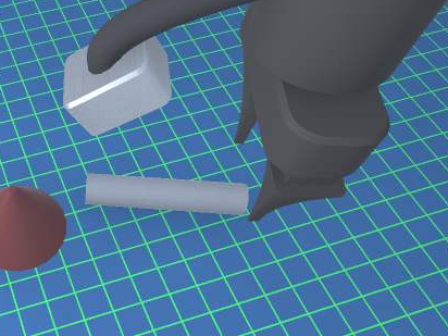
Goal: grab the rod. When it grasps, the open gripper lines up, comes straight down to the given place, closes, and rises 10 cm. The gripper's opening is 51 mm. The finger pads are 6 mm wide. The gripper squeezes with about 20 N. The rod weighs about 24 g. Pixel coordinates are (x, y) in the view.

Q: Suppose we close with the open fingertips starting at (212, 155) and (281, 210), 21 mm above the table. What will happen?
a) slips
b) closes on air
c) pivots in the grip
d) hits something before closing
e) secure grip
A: b
